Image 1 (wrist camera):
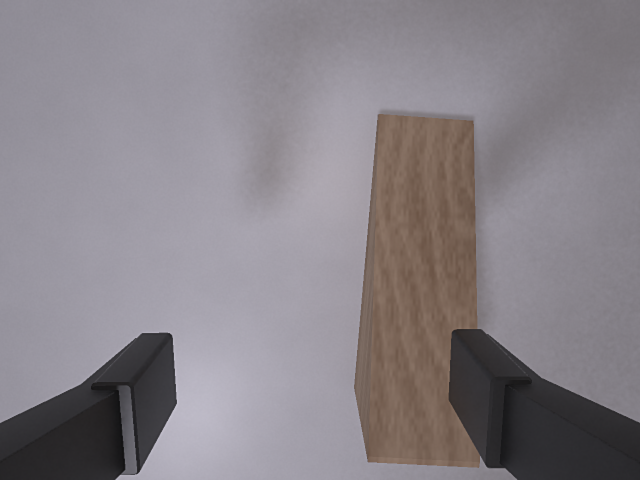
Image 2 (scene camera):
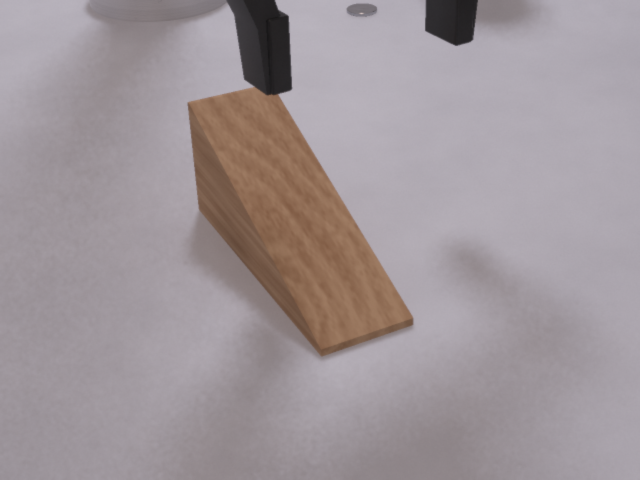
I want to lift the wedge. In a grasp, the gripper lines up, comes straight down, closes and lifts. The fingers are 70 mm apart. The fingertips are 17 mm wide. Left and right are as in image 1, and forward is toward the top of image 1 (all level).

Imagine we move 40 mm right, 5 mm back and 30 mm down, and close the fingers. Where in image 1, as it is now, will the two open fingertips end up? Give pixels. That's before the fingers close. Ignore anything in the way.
(326, 341) and (542, 338)

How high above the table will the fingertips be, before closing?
37 mm

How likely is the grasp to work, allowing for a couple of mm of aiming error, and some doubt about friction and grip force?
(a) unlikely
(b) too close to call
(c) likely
b

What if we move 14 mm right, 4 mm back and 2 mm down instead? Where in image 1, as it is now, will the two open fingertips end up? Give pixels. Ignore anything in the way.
(233, 381) and (501, 377)

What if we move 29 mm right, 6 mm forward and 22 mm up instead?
(283, 387) and (617, 382)

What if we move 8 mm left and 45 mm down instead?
(188, 312) and (388, 310)

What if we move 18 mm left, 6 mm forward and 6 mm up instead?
(92, 360) and (385, 356)

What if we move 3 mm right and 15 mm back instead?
(190, 422) and (458, 418)
